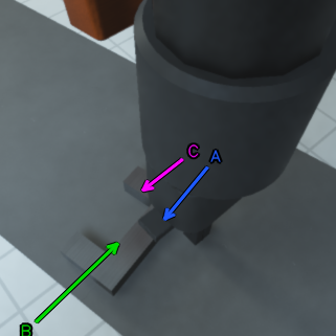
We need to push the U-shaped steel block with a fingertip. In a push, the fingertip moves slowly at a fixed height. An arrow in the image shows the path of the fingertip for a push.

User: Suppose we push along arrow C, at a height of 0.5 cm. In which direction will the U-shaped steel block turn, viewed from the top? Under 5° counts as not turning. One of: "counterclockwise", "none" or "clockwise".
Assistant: counterclockwise
